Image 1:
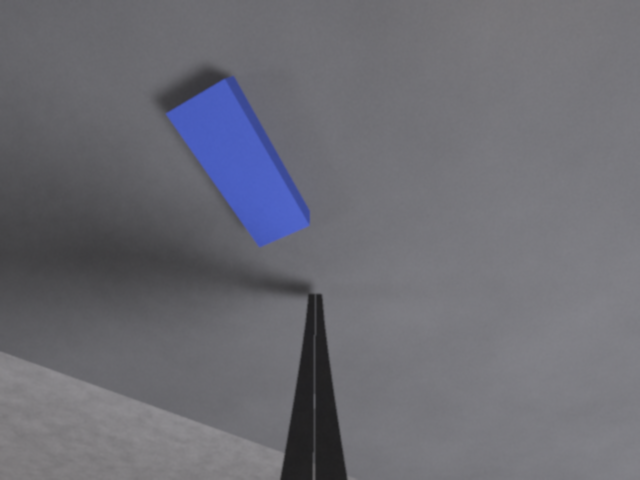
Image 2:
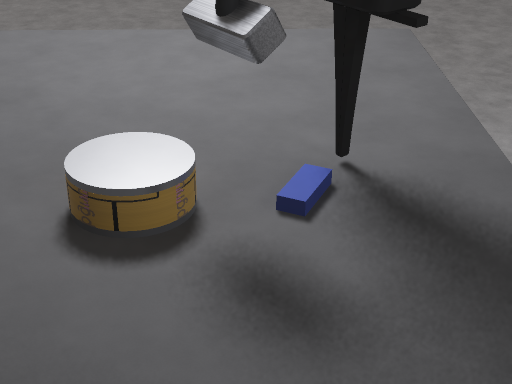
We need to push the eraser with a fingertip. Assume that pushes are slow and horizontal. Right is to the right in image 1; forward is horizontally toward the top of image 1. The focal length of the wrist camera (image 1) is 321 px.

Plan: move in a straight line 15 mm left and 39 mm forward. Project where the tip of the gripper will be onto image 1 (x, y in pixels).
(272, 218)

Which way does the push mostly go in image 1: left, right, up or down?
up

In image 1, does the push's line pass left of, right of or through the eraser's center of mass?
Through it

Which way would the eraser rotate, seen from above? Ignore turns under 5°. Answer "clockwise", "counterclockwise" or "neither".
neither

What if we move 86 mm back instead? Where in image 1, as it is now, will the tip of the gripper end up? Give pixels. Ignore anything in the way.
(316, 412)
